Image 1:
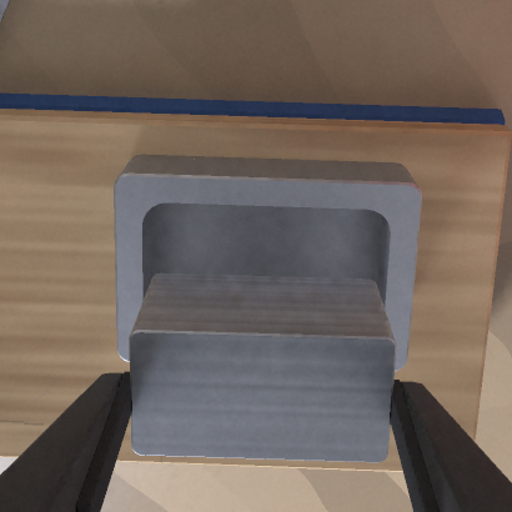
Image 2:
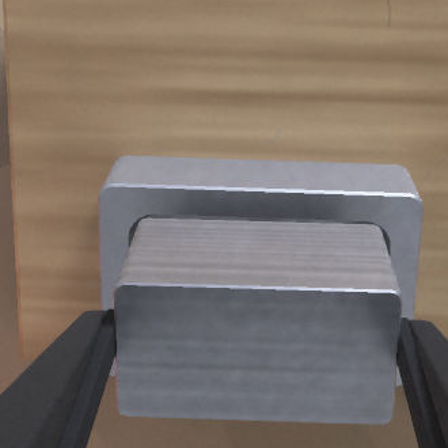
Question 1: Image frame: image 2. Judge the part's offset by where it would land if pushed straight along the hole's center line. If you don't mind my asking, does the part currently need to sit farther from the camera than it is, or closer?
farther
